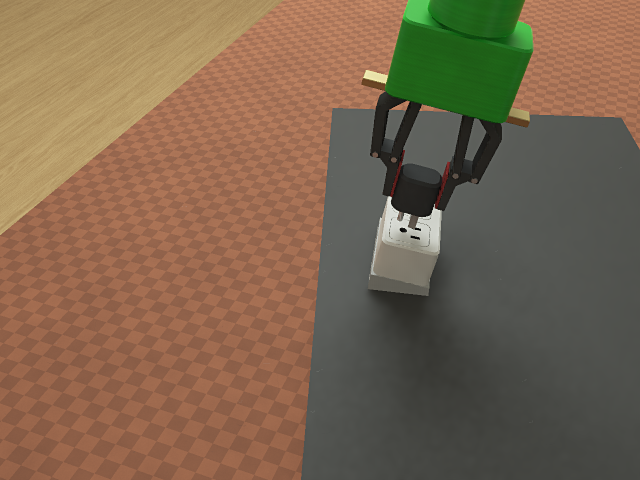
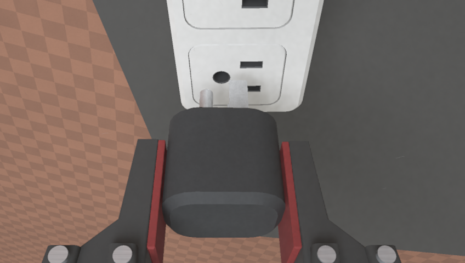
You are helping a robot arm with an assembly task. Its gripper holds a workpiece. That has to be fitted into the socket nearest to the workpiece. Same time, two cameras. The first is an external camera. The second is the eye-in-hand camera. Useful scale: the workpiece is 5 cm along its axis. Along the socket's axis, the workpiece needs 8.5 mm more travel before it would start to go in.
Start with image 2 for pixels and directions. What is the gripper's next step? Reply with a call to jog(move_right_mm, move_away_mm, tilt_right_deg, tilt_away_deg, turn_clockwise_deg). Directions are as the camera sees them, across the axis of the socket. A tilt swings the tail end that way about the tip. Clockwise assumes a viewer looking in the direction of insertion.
jog(5.5, 0.8, 0, 0, -3)
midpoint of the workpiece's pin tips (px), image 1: (406, 222)
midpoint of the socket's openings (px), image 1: (409, 231)
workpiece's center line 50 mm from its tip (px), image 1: (421, 173)
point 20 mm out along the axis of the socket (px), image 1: (415, 213)
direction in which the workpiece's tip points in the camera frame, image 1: [-0.17, 0.76, 0.63]
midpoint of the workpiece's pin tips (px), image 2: (222, 93)
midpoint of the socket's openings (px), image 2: (237, 77)
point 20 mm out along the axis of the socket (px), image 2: (238, 118)
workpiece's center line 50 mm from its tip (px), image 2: (223, 221)
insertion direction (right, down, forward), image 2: [-0.02, -0.80, 0.60]
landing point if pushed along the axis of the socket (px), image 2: (222, 76)
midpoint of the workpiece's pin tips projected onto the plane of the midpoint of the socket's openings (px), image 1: (403, 229)
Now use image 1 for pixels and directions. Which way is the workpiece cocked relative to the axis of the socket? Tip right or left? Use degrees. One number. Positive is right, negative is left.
0
